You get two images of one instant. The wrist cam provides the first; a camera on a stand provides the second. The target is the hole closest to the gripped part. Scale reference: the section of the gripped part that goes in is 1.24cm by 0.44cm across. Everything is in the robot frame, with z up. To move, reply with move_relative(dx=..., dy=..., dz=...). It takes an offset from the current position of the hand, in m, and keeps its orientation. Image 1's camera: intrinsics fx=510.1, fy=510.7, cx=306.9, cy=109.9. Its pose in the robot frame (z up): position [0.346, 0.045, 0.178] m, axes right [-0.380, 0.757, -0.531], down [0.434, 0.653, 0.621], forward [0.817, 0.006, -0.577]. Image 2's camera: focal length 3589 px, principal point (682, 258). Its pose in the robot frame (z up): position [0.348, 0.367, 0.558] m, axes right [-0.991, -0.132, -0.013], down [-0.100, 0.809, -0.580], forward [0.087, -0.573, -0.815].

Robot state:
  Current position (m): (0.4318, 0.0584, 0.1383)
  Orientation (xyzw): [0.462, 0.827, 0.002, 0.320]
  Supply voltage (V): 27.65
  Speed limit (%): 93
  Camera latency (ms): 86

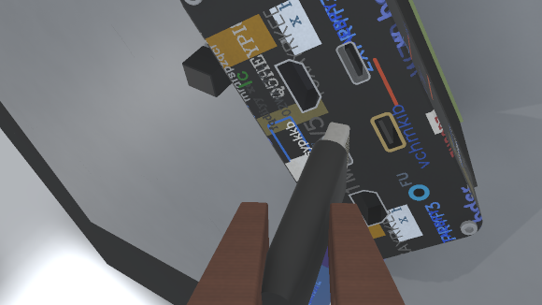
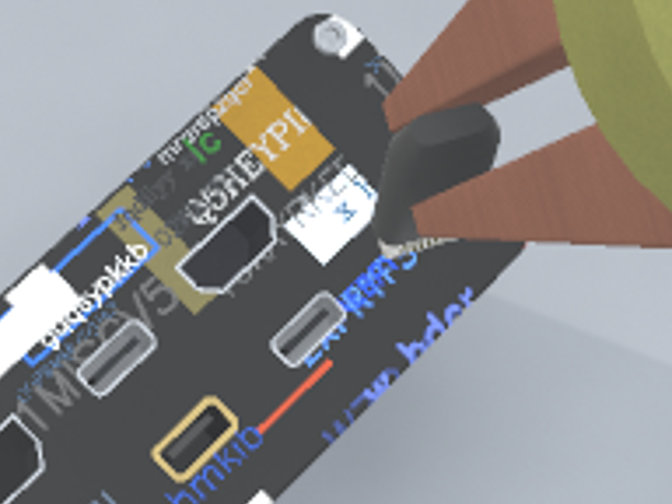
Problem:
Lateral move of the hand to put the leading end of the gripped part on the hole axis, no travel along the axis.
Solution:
move_relative(dx=0.0024, dy=0.0037, dz=0.0001)
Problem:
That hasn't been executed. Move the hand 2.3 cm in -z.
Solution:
move_relative(dx=0.0000, dy=0.0000, dz=-0.0230)
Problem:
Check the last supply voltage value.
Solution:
27.65 V
